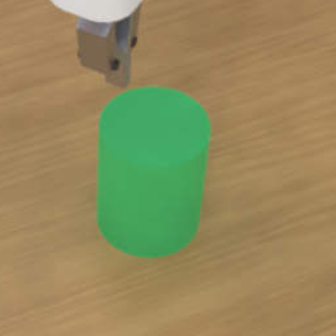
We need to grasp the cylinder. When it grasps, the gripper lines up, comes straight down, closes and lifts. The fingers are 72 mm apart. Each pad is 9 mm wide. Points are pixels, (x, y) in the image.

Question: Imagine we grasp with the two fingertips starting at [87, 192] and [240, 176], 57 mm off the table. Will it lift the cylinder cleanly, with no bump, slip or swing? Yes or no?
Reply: No
